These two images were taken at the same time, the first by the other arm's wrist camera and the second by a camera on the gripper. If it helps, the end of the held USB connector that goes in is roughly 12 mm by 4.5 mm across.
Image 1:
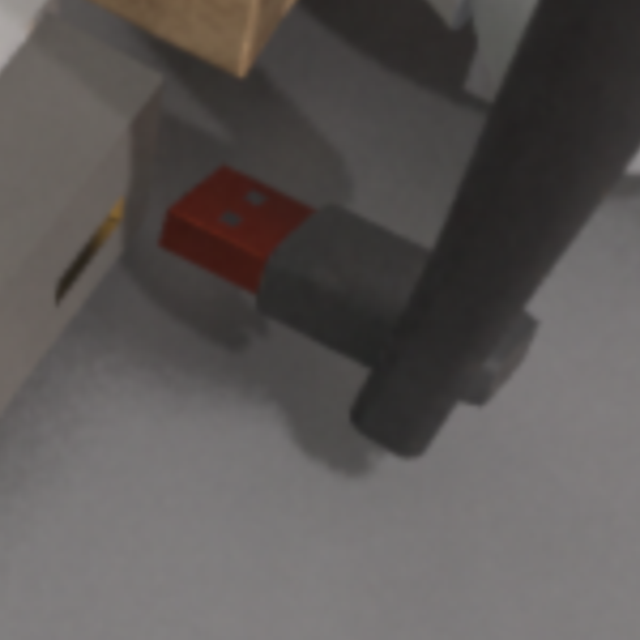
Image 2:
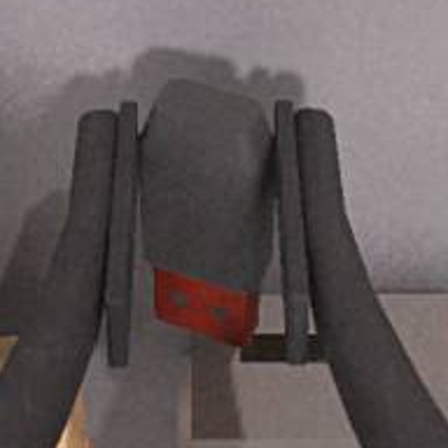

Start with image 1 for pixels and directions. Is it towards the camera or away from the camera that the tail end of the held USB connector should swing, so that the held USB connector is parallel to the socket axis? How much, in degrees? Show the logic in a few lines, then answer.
If it were straight, the held USB connector would be seen about 76° from end-on
It's seen about 72° from end-on
Its tail end leans 76 - 72 = 4° towards the camera, so its tip points away from the camera
Final answer: 4 deg away
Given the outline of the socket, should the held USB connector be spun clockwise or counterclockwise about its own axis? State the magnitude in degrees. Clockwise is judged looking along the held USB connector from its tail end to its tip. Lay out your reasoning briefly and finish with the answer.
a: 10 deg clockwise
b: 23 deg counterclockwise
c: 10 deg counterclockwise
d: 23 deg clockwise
Across its tip, its midline runs from (184, 223) to (194, 184)
Matched to the socket, that would run from (189, 218) to (190, 189)
So it's rolled about 23° clockwise
Final answer: b
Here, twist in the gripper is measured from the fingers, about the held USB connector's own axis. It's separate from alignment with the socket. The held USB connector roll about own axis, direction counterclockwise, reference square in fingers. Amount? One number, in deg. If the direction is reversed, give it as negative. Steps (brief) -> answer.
Across its tip, its midline runs from (184, 223) to (194, 184)
Square in the fingers, that would run from (189, 218) to (190, 189)
So it's rolled about 23° clockwise
Final answer: -23
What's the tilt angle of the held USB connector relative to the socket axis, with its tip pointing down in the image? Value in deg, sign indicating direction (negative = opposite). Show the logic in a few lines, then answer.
Tip at (189, 204)
30 mm back along its center line: (449, 333)
If it were straight, that would be at (444, 349)
The difference has a component of 16.0 px up in the image
At about 10.64 px/mm, that's 16.0 / 10.64 = 1.5 mm
Its tail end leans asin(1.5 / 30) = 3° that way, so its tip points down in the image
Final answer: 3
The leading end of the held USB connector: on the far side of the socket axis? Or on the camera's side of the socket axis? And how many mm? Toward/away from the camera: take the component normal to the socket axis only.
4.8 mm to the far side
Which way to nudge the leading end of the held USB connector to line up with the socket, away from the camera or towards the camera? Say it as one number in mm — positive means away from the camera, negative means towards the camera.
-4.8
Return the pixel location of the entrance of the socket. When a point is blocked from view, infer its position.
(89, 251)
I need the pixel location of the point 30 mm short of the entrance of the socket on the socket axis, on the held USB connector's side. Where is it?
(342, 399)
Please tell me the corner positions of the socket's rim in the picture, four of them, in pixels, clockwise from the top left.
(123, 194), (120, 222), (55, 308), (56, 282)
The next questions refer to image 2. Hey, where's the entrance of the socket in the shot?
(288, 348)
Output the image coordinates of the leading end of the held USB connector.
(206, 321)
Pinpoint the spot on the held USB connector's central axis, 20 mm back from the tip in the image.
(207, 212)
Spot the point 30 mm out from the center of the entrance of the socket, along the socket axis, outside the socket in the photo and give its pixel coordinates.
(296, 166)
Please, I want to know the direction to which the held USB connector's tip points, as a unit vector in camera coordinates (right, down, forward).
[-0.02, 0.72, 0.69]
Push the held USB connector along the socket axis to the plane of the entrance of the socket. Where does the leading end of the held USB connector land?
(206, 352)
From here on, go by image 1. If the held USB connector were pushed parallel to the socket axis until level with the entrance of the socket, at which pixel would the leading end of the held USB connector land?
(143, 177)
